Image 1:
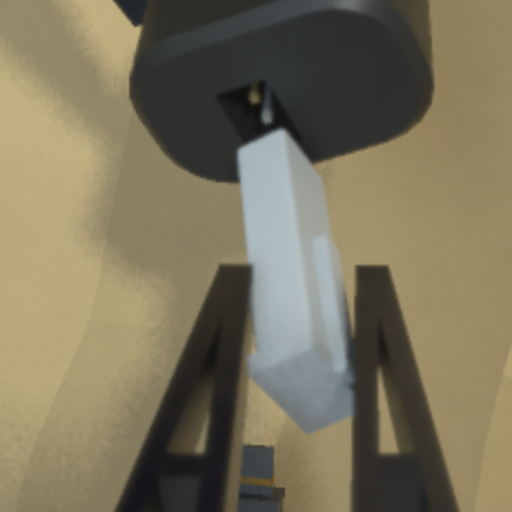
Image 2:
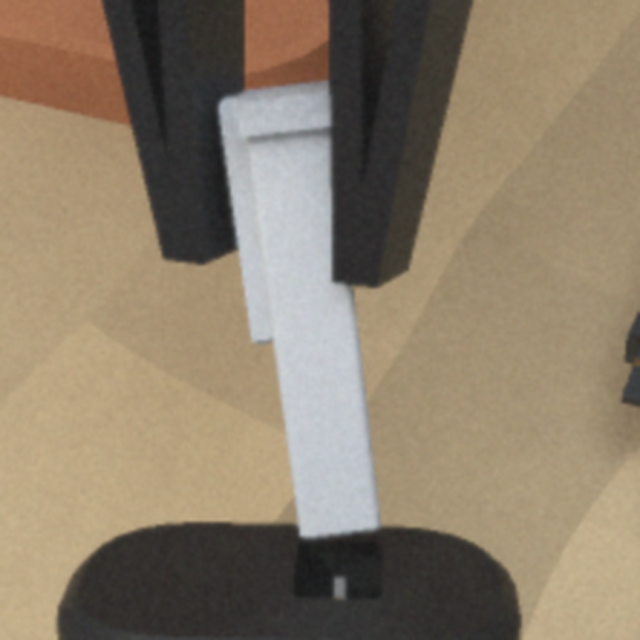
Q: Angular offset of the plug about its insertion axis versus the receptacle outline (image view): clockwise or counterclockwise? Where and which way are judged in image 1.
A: counterclockwise
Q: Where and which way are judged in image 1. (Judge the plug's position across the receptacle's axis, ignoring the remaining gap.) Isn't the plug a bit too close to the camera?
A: No
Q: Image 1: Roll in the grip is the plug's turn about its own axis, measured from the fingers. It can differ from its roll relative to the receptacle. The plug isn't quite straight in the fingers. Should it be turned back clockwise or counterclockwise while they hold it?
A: It should be turned back clockwise, 27 degrees.
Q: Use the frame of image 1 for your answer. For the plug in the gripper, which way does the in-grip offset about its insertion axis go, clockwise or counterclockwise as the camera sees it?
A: counterclockwise
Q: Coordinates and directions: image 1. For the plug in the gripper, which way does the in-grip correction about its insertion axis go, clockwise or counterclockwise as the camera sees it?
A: clockwise
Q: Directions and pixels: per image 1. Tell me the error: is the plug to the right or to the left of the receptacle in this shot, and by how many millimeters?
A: To the right, 3 millimeters
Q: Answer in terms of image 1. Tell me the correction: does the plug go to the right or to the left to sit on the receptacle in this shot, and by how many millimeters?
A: To the left, 3 millimeters
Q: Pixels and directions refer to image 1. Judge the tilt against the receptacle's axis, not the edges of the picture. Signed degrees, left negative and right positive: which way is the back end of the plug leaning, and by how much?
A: +8°
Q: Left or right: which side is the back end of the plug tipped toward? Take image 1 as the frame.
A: Right
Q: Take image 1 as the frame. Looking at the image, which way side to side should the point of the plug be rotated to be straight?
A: Right
